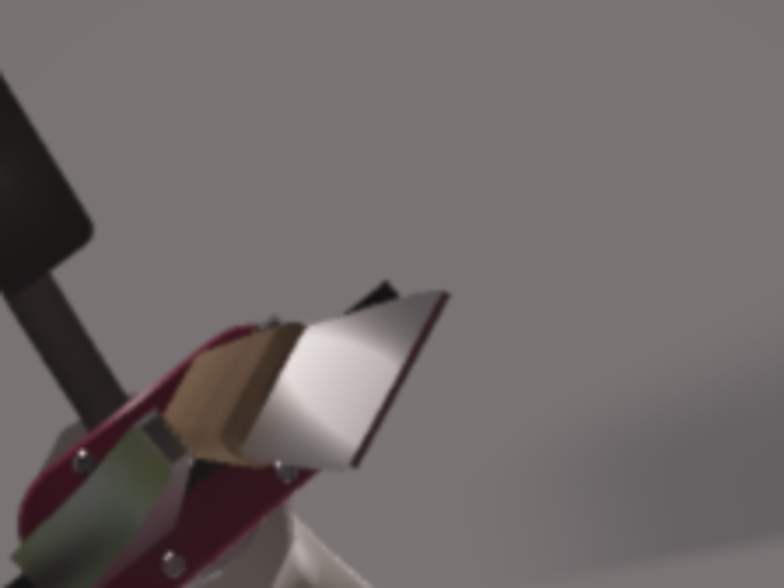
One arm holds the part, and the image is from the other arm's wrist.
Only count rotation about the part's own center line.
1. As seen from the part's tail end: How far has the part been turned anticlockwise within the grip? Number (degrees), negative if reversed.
-22
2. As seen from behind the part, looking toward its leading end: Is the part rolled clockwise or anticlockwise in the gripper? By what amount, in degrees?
22 degrees clockwise
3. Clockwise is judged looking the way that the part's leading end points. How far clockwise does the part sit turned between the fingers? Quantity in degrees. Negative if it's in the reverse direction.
+22
